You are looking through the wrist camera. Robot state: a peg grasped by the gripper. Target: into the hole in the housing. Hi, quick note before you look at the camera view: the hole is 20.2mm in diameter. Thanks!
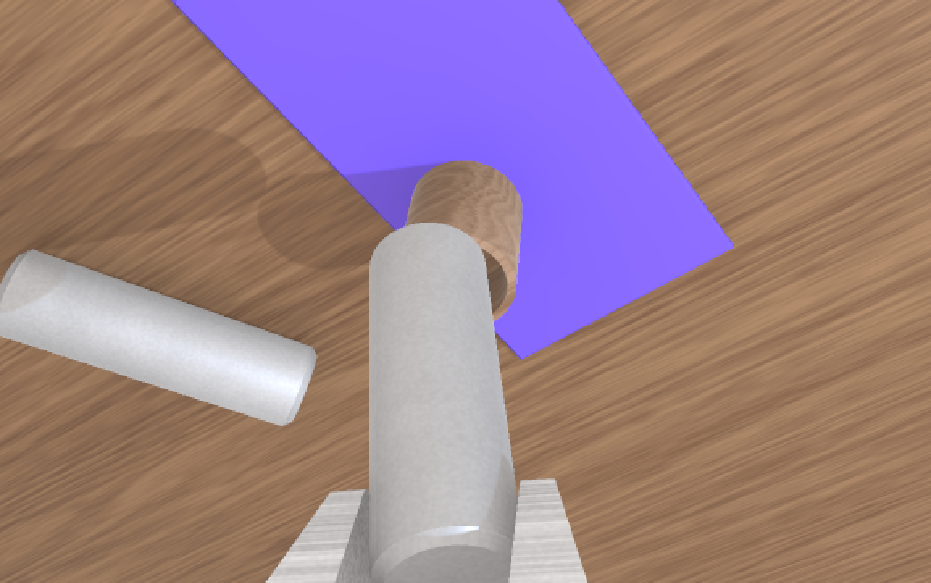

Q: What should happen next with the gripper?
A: Tilt the peg's tail end 9° to the left, pivoting on its leading end. Shift the peg 5.6 mm to the right and 13.7 mm away from the viewer. Then push it straight in.

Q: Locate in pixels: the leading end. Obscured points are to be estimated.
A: (427, 263)

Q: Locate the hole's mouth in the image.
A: (455, 283)

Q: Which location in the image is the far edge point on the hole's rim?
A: (448, 322)

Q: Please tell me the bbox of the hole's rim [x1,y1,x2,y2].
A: [403, 241, 507, 323]

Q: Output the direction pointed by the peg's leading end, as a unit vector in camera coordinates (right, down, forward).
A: [-0.18, -0.66, 0.73]

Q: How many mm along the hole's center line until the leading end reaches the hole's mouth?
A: 13.2 mm

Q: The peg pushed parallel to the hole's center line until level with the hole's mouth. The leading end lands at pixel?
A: (436, 220)
